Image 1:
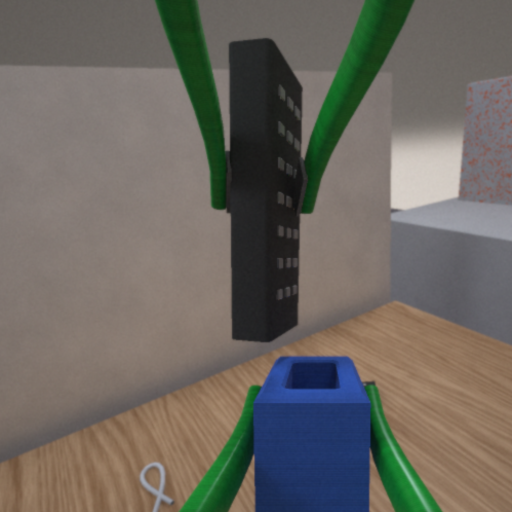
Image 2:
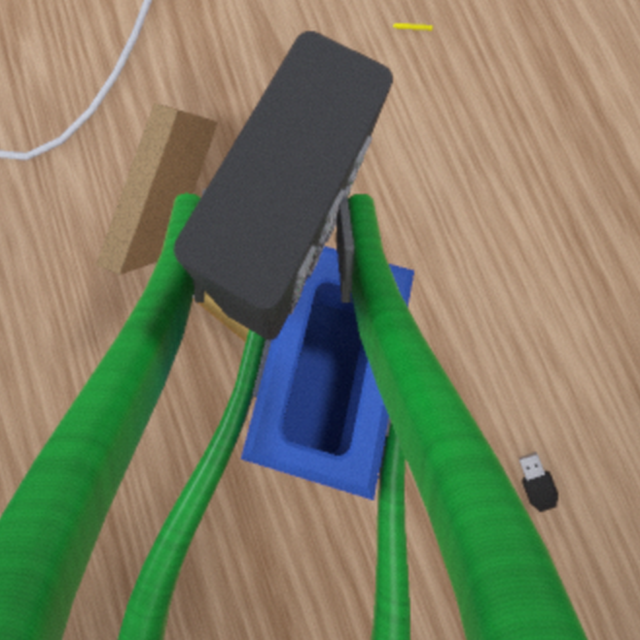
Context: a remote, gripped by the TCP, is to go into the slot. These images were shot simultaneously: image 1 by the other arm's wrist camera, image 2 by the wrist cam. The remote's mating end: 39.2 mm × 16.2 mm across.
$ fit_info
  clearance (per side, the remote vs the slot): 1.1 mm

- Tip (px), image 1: [268, 331]
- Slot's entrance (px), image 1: [313, 372]
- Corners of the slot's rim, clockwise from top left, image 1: [292, 360], [335, 360], [341, 388], [283, 388]
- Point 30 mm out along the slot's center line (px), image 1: [313, 291]
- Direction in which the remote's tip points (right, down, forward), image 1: [-0.03, 0.99, 0.16]
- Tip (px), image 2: [283, 260]
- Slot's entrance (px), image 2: [332, 363]
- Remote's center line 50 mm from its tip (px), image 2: [285, 226]
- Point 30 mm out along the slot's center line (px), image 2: [340, 352]
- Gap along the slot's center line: 12.6 mm
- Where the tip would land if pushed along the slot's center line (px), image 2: [283, 269]
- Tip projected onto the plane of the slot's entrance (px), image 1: [268, 360]
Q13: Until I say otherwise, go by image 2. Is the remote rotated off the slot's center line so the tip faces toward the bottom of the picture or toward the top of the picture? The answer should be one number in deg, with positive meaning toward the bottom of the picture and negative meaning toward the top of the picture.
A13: -4.2
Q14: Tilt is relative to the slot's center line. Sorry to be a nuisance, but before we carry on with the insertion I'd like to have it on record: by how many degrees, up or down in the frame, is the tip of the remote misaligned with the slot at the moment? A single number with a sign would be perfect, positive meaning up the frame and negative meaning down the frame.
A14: +4.2°
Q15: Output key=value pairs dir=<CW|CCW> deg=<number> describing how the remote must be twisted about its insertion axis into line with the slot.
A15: dir=CCW deg=13.2
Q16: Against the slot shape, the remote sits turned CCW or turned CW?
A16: CW
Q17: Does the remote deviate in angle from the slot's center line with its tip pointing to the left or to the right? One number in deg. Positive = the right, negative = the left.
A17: -0.5
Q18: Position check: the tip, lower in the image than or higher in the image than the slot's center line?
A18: Higher
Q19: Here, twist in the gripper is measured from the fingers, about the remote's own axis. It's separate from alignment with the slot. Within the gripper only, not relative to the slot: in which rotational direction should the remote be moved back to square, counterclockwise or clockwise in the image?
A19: Counterclockwise
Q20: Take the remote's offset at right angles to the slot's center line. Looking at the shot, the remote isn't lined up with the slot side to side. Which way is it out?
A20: Left
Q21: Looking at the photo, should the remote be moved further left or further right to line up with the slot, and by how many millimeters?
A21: Further right, 13.6 mm
